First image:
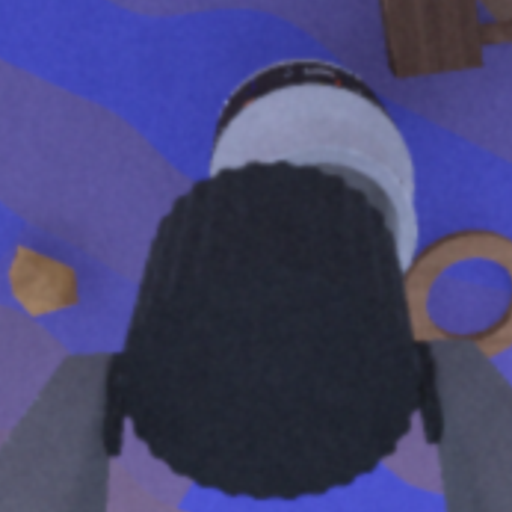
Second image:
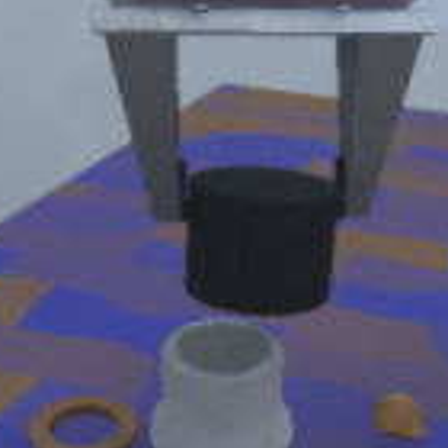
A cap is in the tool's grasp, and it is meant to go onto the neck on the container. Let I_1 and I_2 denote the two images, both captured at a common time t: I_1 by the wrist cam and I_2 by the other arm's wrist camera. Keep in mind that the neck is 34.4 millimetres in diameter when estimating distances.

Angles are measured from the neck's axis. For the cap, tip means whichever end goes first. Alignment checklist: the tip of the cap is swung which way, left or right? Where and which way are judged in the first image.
right

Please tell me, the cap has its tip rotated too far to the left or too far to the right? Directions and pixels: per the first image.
Too far to the right.

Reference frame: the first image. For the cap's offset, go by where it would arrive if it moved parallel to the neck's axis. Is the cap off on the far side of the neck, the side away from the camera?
No

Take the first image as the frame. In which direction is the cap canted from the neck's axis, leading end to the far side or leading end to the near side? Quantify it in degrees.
6 deg to the near side

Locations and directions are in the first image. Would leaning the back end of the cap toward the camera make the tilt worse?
No

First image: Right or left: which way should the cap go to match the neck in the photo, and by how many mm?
Right, 8.8 mm
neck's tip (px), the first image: (322, 238)
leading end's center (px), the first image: (274, 274)
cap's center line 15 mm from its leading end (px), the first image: (271, 329)
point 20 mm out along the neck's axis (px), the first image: (332, 287)
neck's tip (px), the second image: (222, 346)
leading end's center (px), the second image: (257, 290)
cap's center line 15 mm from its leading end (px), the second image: (261, 237)
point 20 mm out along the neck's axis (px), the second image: (223, 283)
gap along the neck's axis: 18.6 mm
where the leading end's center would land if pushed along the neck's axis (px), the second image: (255, 348)
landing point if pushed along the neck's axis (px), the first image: (271, 229)
